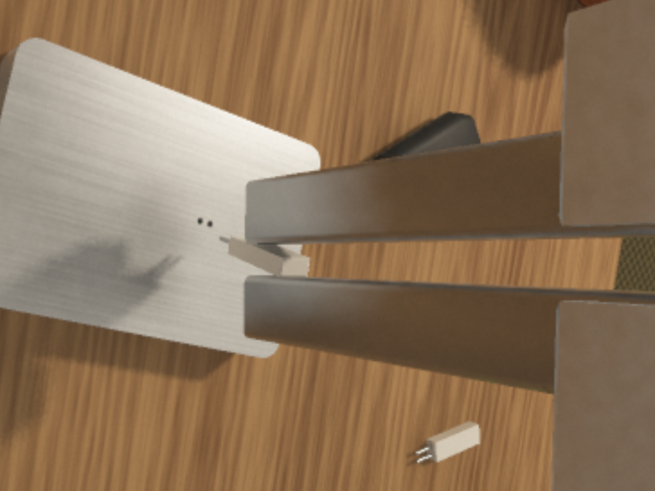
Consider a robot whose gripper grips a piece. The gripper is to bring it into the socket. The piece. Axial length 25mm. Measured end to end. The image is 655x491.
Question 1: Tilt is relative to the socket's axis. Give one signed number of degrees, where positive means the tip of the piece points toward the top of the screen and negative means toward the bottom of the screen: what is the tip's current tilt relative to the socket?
9.7
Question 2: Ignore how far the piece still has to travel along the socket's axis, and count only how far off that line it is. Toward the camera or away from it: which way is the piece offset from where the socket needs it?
Away
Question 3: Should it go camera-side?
Yes.
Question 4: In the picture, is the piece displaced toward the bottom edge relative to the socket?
Yes
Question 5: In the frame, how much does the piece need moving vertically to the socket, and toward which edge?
3 mm, toward the top edge
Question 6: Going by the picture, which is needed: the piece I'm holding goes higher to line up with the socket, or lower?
higher
